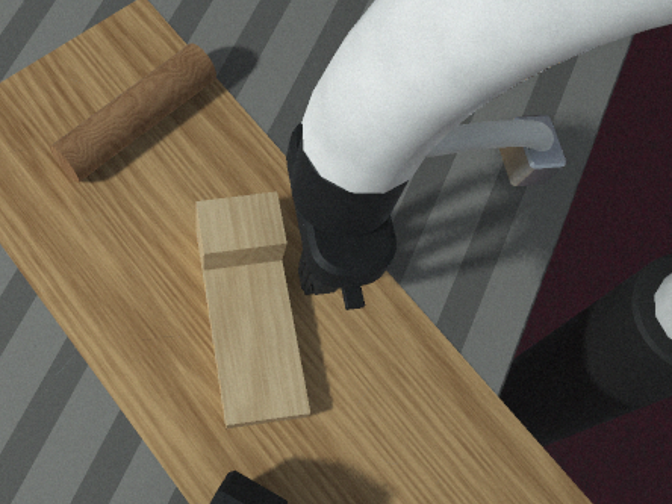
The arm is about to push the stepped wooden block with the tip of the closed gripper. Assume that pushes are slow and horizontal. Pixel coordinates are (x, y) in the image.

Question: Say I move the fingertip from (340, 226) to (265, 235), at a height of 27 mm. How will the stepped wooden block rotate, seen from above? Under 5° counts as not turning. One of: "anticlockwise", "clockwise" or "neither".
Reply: anticlockwise
